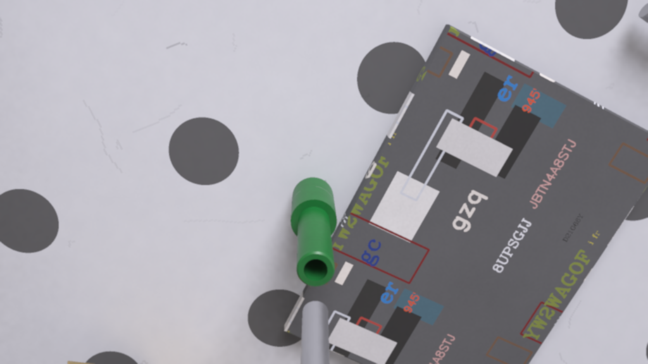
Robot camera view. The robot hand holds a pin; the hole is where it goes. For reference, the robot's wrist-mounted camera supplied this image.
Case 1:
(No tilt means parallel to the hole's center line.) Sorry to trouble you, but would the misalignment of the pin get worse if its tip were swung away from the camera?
No
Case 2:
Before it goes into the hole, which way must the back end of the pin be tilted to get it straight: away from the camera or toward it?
The back end must be tilted 5° toward the camera.
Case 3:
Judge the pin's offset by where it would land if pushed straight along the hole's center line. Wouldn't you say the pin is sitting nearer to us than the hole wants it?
No
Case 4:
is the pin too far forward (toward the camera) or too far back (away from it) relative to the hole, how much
too far back, 2.2 mm
